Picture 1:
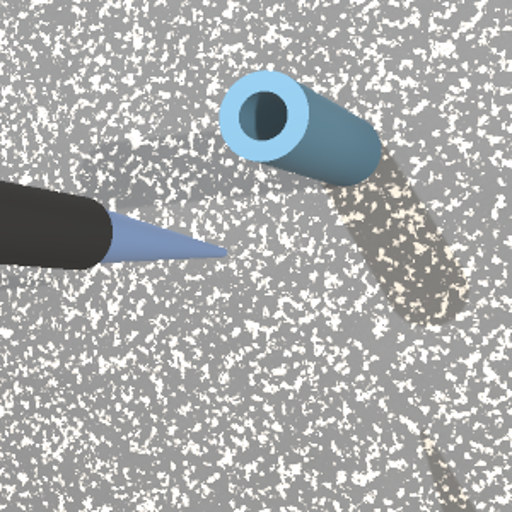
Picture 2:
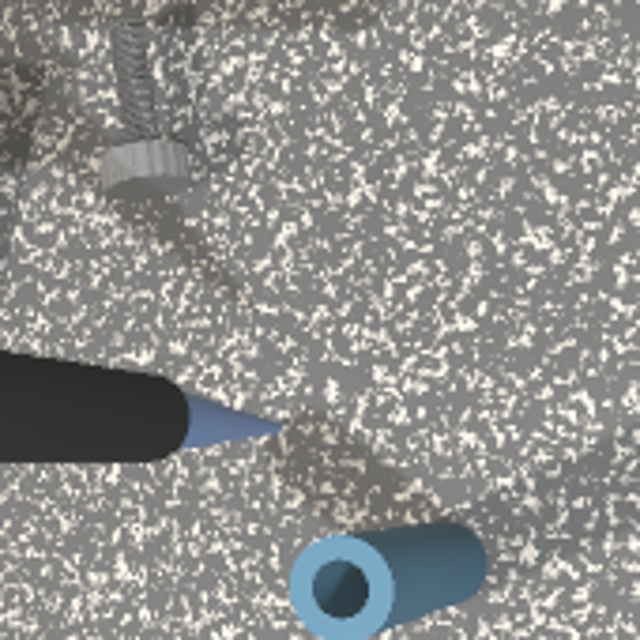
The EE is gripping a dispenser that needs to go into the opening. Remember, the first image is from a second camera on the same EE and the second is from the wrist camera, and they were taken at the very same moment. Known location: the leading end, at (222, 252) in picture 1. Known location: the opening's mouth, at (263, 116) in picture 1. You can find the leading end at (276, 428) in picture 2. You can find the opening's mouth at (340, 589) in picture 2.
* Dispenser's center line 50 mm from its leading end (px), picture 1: (79, 233)
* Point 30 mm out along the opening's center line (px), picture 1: (207, 92)
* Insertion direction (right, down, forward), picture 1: [0.49, 0.02, 0.87]
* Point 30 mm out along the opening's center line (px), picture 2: (269, 607)
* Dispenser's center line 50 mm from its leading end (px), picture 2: (148, 418)
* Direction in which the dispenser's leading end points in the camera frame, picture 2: [0.40, 0.01, 0.92]
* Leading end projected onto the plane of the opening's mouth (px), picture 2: (301, 430)
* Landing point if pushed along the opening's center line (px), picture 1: (242, 253)

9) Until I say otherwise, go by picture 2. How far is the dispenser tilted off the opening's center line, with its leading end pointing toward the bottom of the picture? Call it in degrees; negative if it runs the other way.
-1

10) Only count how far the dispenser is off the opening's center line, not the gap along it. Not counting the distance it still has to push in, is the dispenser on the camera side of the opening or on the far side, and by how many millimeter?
On the far side, 4.0 mm.

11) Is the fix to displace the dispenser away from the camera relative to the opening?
No

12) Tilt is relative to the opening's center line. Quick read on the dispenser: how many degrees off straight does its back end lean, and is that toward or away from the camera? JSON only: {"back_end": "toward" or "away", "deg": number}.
{"back_end": "toward", "deg": 4}

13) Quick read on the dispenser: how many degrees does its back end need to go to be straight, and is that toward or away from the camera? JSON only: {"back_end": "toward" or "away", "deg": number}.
{"back_end": "away", "deg": 4}

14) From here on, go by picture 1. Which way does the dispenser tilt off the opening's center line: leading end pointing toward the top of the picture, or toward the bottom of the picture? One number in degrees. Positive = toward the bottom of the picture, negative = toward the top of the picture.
+1

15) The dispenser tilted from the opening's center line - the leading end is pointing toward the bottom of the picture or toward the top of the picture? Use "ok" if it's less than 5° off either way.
ok
